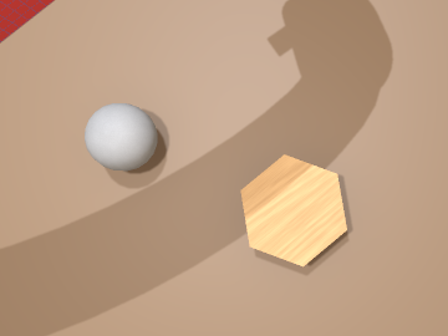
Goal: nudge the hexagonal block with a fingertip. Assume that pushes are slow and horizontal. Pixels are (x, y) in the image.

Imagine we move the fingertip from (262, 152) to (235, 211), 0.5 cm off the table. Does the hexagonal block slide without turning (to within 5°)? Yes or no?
No
